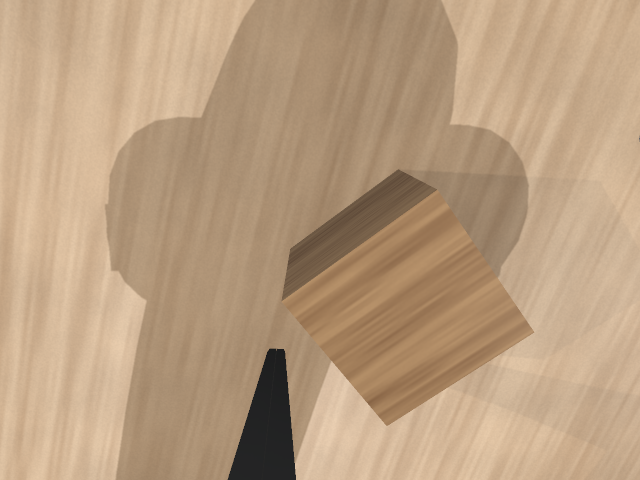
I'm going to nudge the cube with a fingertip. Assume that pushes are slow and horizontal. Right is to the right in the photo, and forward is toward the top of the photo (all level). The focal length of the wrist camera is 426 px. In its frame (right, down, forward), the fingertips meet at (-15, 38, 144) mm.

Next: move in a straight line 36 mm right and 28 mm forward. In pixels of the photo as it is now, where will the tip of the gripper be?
(387, 274)

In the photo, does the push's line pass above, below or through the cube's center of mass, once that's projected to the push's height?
Through it

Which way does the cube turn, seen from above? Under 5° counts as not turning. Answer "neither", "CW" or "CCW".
neither

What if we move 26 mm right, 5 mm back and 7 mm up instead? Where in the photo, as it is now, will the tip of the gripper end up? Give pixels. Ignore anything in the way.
(355, 373)

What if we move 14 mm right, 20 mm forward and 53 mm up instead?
(324, 395)
